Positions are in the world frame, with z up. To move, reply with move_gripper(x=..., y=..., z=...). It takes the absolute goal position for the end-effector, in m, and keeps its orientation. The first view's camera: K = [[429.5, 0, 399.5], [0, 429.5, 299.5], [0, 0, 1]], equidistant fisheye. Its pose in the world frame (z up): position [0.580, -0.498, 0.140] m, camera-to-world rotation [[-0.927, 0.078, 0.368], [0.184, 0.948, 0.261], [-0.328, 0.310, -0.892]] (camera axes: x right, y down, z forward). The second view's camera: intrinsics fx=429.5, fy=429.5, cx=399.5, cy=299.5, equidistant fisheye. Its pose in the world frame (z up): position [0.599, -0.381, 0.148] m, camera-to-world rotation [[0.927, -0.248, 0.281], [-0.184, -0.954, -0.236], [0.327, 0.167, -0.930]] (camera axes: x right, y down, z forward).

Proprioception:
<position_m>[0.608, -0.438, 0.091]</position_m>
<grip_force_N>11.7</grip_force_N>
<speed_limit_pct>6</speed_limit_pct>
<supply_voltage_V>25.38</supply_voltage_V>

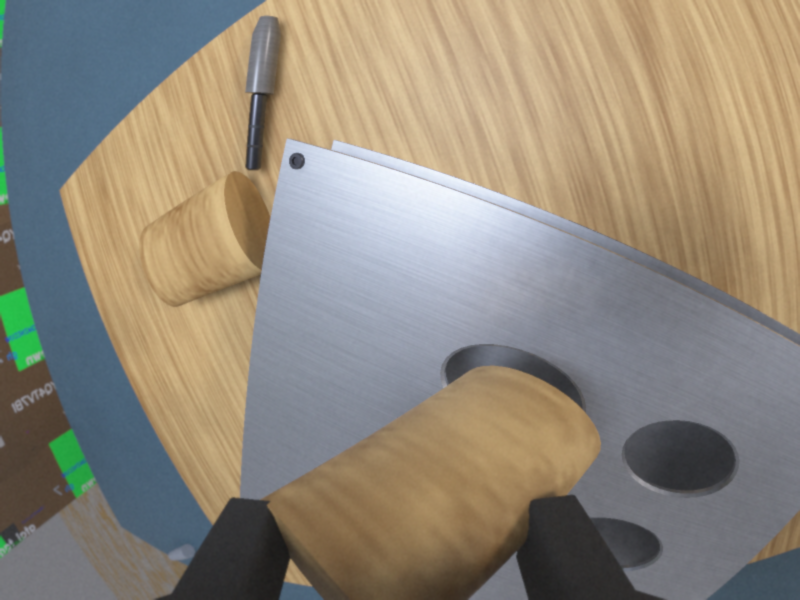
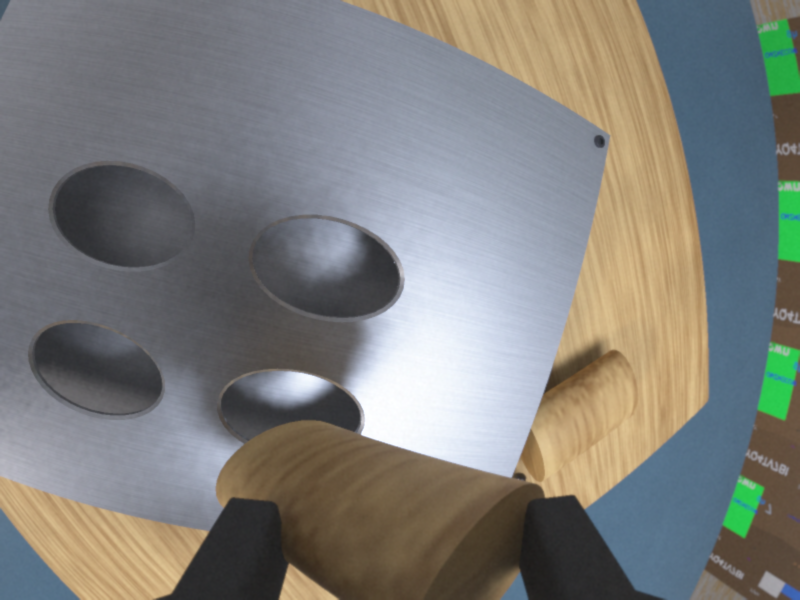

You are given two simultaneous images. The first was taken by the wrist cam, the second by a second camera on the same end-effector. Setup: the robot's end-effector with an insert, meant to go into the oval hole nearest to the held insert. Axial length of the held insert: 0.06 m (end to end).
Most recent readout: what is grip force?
11.7 N

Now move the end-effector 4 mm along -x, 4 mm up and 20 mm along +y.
move_gripper(x=0.604, y=-0.418, z=0.095)

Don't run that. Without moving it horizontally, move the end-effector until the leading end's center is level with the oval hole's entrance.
move_gripper(x=0.608, y=-0.438, z=0.072)
